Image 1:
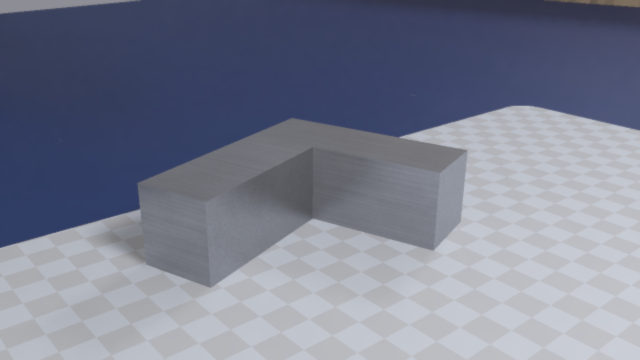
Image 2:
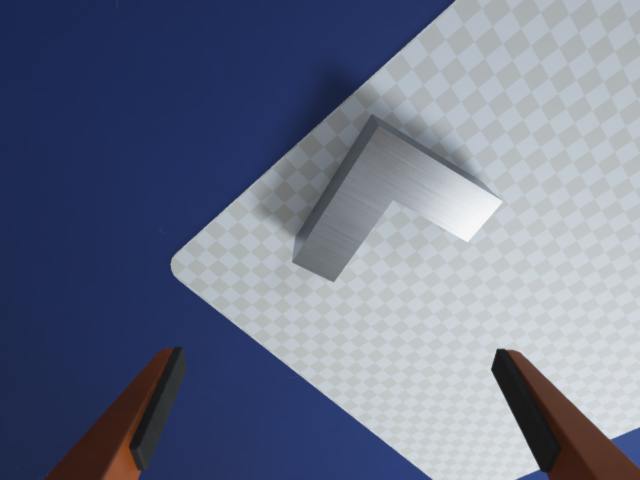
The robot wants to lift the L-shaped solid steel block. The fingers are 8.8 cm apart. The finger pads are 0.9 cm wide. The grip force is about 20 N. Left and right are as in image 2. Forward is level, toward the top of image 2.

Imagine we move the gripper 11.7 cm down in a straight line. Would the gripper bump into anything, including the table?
Yes
